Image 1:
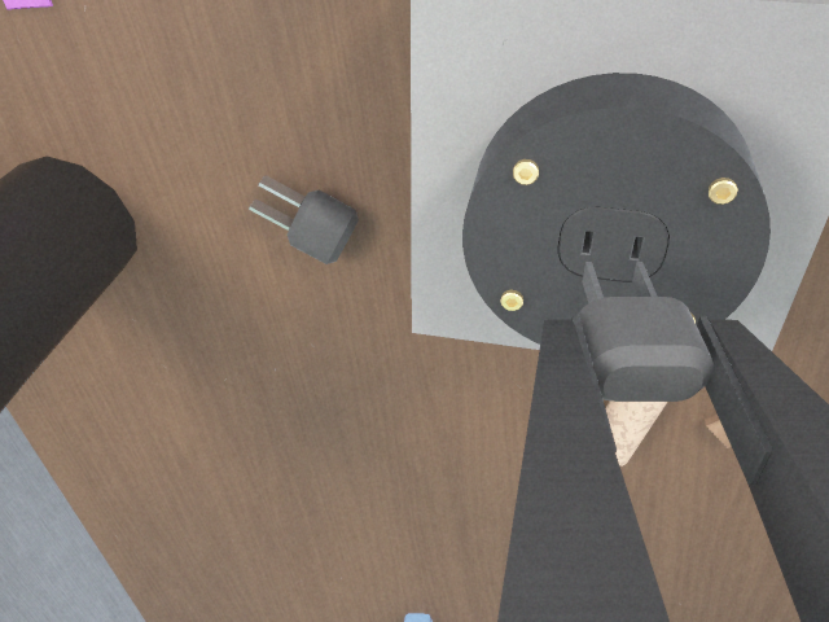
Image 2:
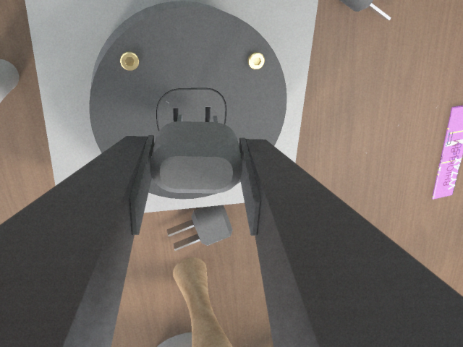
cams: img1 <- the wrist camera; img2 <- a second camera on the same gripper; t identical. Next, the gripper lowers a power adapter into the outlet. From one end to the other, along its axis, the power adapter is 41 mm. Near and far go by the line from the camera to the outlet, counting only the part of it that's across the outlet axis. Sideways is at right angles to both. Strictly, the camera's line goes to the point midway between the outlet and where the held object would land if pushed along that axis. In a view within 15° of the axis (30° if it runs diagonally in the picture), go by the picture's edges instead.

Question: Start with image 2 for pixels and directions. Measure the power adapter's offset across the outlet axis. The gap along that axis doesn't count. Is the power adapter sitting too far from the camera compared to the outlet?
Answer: No

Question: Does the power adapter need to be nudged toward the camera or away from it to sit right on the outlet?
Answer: Away from it

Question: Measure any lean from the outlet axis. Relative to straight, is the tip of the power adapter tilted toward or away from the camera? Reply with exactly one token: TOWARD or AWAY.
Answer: AWAY

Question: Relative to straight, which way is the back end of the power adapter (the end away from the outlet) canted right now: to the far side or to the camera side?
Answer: Camera side
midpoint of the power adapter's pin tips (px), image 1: [611, 271]
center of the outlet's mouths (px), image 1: [612, 245]
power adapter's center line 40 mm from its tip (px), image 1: [652, 382]
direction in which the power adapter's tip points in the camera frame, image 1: [0.00, -0.63, 0.78]
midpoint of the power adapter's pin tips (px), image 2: [197, 122]
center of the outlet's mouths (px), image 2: [192, 116]
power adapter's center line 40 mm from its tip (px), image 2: [196, 172]
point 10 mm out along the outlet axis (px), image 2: [197, 124]
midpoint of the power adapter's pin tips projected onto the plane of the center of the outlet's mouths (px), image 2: [192, 113]
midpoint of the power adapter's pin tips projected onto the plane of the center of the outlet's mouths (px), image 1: [611, 248]
